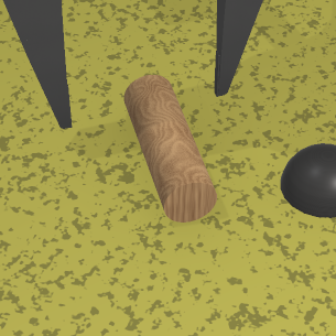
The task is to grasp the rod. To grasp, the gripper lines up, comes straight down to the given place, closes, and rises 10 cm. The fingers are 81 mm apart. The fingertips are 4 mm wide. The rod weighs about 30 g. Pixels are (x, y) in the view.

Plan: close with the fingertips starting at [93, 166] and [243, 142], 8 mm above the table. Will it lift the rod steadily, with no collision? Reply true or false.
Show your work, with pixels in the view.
Way in: clear.
The fingers overlap it by 20 mm from their tips.
Width at the pads: 26 mm
Once gripped, the pads press on it head-on.
Weight: about 30 g
Center of mass: [168, 146], 1 mm horizontally from the middle of where it's gripped
The pads can hold that.
Answer: true
